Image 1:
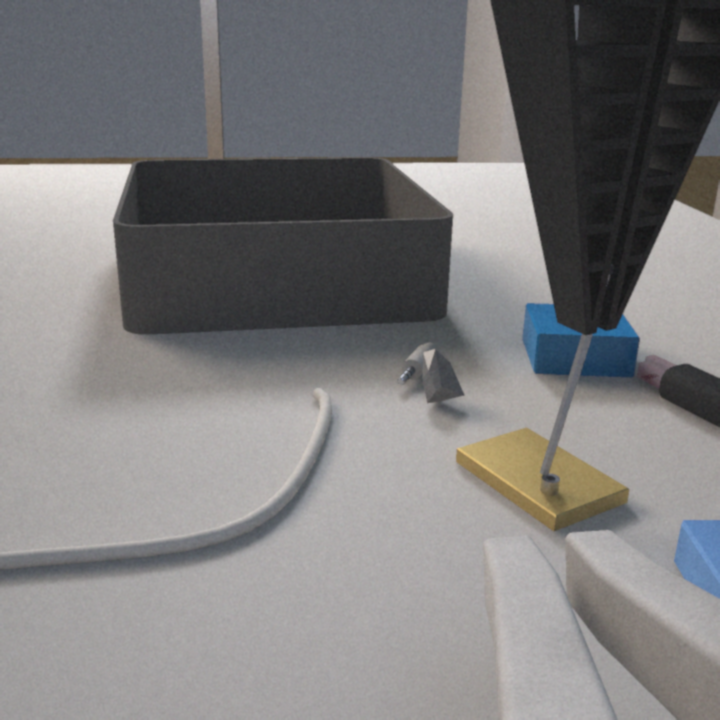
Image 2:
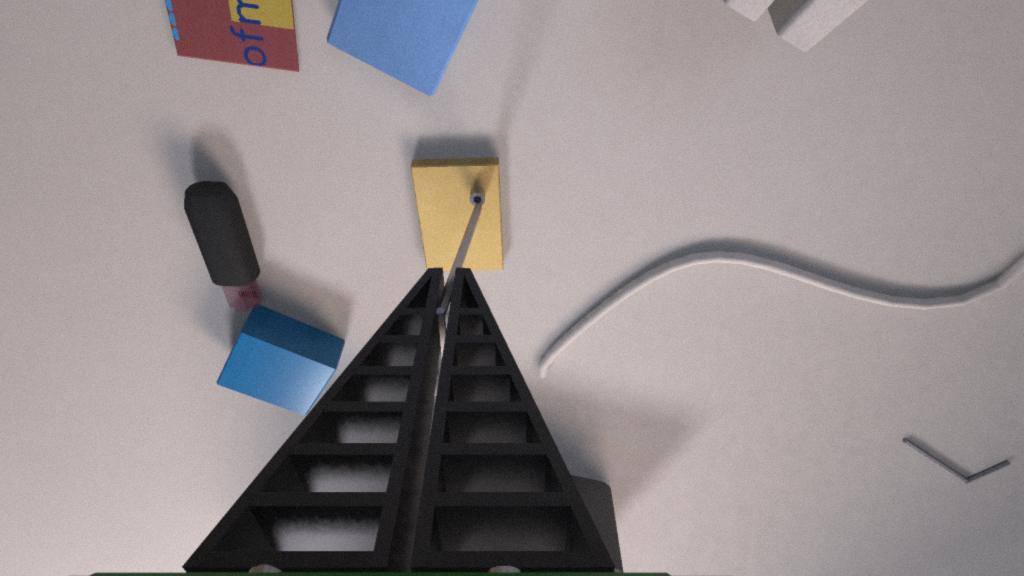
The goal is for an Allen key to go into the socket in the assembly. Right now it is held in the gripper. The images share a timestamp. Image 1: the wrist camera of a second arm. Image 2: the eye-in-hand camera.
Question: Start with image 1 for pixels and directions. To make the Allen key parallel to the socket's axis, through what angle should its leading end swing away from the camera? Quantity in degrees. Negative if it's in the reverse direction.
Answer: 0
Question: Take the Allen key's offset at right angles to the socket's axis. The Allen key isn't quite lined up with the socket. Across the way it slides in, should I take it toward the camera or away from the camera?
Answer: toward
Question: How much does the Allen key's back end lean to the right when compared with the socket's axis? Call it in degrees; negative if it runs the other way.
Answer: 9
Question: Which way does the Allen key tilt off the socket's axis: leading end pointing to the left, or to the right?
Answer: Left
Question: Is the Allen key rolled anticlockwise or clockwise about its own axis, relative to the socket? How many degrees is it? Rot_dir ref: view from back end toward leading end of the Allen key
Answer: Can't tell exactly from this view: somewhere between 9° clockwise and 22° anticlockwise. A closer look or another angle would help.
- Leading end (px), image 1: (544, 473)
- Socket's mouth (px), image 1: (550, 478)
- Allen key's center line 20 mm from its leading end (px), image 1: (561, 419)
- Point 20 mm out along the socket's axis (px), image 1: (558, 421)
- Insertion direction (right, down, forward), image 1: [-0.02, 0.92, 0.39]
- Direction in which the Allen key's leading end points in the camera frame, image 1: [-0.16, 0.89, 0.43]
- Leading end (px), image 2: (478, 206)
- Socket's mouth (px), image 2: (477, 199)
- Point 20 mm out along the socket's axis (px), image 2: (474, 229)
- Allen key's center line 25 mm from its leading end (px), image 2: (467, 237)
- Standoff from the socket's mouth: 0.3 mm
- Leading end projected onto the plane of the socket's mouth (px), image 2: (478, 205)
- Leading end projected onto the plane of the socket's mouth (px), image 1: (544, 474)
